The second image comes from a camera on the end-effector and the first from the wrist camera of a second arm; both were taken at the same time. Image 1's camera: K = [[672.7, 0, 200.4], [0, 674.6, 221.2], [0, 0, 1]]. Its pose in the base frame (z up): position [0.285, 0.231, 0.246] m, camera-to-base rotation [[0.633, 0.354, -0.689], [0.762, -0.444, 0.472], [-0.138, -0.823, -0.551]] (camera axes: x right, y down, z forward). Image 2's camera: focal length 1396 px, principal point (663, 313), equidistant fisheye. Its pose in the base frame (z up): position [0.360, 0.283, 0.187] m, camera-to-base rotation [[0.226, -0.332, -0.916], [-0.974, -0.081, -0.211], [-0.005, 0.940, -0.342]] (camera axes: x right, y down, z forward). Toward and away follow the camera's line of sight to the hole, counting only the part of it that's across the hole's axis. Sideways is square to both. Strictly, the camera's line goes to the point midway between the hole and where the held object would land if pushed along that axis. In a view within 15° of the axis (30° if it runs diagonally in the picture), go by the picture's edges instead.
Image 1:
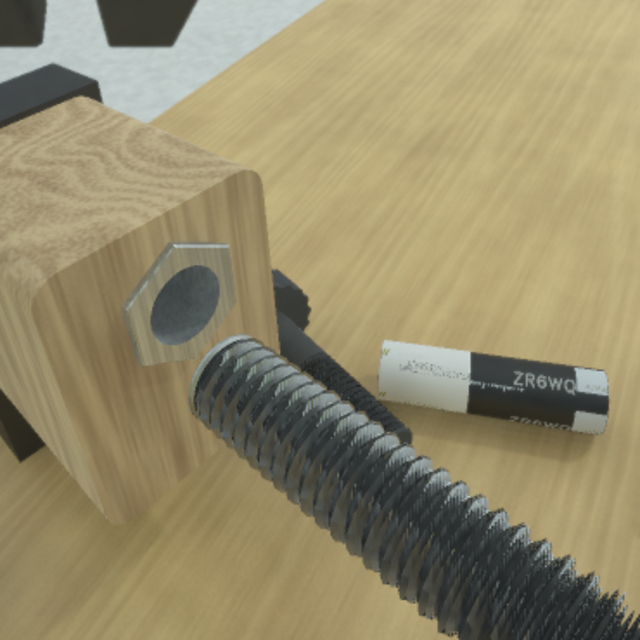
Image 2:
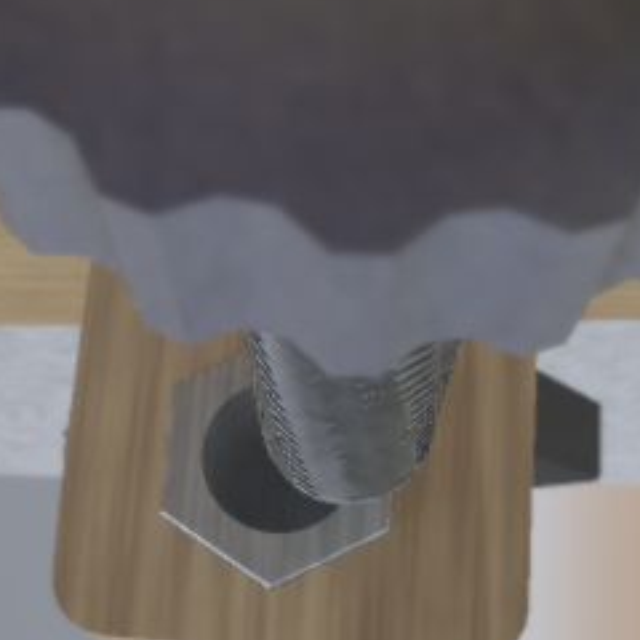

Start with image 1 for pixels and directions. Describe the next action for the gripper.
Shift the held part 7.1 mm up in the image and 5.4 mm farther from the camera. Then push it straight in.
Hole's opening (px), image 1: (186, 305)
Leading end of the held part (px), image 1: (224, 375)
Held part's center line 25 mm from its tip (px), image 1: (318, 449)
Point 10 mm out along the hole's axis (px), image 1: (214, 325)
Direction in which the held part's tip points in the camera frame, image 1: [-0.64, -0.36, 0.69]
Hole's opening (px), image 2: (278, 456)
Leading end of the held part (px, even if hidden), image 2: (348, 423)
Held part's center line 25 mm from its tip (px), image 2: (350, 355)
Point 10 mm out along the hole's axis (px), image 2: (275, 436)
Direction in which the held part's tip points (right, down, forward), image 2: [-0.22, 0.33, 0.92]
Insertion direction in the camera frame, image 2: [-0.23, 0.33, 0.92]
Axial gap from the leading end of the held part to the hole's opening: 23.5 mm
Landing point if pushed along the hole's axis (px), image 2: (346, 470)
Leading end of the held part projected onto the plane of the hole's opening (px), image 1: (155, 321)

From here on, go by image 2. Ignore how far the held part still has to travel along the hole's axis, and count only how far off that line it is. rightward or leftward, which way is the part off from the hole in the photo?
rightward
